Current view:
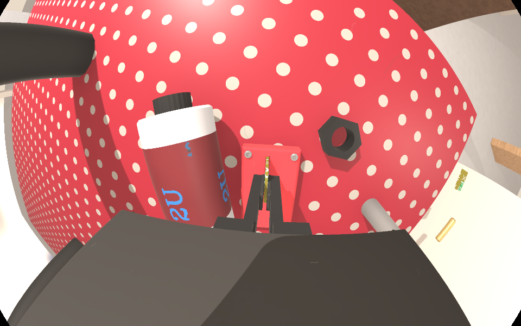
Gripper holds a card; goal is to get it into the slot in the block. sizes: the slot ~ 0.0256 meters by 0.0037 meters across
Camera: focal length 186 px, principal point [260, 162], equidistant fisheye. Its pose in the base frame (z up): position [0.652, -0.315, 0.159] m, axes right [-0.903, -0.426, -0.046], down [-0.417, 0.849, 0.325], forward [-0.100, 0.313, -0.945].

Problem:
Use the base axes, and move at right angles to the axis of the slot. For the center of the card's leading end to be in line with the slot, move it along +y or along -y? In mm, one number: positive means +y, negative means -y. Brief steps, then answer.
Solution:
Move right ≈ 0.3 mm, along [-0.91, -0.40, 0.00]
Move farther from the camera ≈ 1.0 mm, along [-0.40, 0.91, 0.00]
y: 0.3 × -0.4 + 1.0 × 0.91 = 0.8 mm
So: +0.8
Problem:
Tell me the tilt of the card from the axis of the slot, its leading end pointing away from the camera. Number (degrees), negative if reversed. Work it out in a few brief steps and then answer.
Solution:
If it were straight, the card would be seen about 21° from end-on
It's seen about 21° from end-on
Its back end leans 21 - 21 = 0°
So: 0
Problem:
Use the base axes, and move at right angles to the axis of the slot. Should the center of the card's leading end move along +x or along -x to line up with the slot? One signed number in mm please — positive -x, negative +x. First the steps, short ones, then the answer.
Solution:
Move right ≈ 0.3 mm, along [-0.91, -0.40, 0.00]
Move farther from the camera ≈ 1.0 mm, along [-0.40, 0.91, 0.00]
x: 0.3 × -0.91 + 1.0 × -0.4 = -0.7 mm
So: +0.7
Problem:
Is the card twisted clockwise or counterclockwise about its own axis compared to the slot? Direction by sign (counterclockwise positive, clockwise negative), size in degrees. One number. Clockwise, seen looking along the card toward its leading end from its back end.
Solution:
0
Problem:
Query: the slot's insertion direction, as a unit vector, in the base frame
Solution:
[0.00, 0.00, -1.00]
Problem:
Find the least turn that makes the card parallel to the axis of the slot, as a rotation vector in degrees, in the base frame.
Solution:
[0, 0, 0]
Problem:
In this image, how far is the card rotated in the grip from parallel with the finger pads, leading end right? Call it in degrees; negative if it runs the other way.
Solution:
-1
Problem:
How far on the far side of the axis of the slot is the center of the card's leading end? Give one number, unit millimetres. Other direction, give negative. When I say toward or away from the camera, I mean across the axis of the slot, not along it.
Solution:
-1.0
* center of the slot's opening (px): [266, 170]
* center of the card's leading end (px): [266, 170]
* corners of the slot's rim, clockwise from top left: [265, 156], [270, 156], [268, 184], [263, 184]
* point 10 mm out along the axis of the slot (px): [266, 175]
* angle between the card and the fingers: 1°
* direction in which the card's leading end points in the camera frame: [0.05, -0.33, 0.94]
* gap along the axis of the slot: 1.6 mm
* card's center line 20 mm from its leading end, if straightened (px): [266, 180]
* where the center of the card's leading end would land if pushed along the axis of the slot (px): [266, 169]
